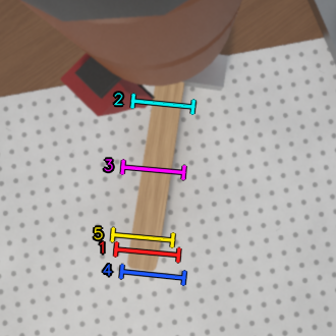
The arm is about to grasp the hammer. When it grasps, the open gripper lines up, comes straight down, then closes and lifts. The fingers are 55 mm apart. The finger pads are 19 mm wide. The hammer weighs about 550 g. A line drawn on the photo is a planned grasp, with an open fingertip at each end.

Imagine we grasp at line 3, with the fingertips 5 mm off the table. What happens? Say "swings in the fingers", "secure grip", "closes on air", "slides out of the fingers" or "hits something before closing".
swings in the fingers
